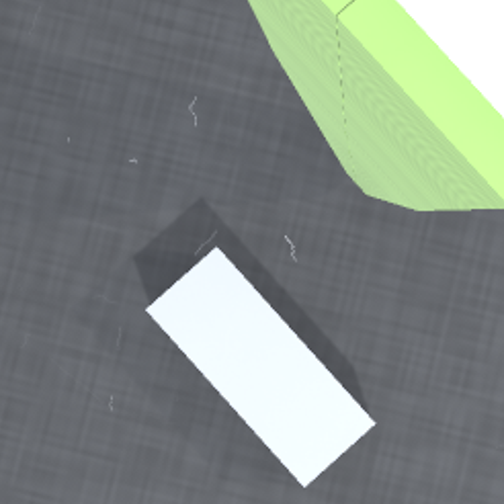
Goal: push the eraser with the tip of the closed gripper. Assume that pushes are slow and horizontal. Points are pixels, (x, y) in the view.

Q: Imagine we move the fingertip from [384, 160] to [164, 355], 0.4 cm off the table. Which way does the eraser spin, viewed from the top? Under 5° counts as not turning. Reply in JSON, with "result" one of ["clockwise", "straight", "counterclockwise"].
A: {"result": "counterclockwise"}
